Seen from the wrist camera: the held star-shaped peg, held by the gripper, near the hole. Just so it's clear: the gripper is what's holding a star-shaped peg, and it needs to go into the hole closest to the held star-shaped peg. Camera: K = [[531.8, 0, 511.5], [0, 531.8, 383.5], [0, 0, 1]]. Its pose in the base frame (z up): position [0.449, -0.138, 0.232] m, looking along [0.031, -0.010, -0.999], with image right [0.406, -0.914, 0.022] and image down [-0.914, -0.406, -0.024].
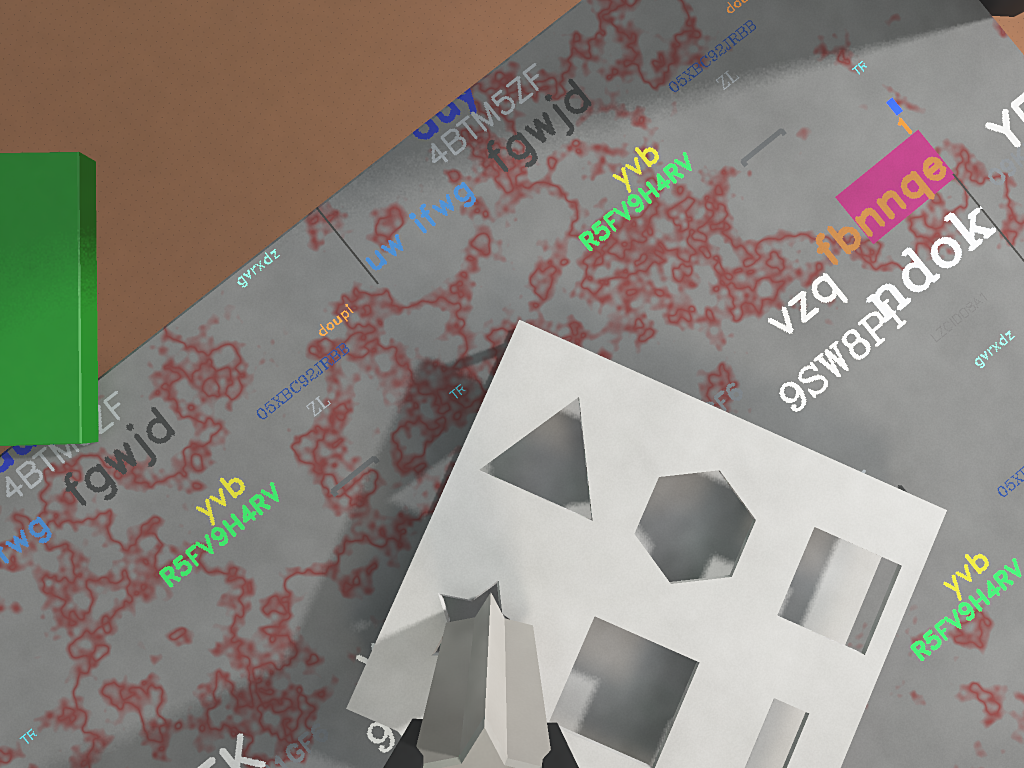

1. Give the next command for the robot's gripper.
Twist the star-shaped peg 22 deg clockwise, as seen from its tail end. Shift the star-shaped peg 5.5 mm left and 2.2 mm closer to the camera. Then guide it straight in.
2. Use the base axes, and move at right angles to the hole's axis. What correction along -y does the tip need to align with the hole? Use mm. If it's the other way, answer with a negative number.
-5.9
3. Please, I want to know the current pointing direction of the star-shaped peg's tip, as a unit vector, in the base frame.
[0.00, 0.00, -1.00]
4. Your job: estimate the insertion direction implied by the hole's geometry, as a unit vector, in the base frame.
[0.00, 0.00, -1.00]
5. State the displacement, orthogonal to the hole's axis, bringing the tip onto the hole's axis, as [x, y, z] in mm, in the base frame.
[0.2, 5.9, 0.0]
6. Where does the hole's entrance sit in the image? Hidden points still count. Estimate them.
(477, 628)
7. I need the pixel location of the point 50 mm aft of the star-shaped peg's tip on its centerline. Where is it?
(485, 702)
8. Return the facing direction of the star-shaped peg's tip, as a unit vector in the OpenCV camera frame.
[-0.02, 0.02, 1.00]
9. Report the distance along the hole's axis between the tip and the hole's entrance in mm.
2.7 mm
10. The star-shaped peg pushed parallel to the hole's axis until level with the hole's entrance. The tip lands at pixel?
(489, 634)
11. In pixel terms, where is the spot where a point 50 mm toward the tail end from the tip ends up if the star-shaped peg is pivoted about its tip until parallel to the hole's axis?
(485, 702)
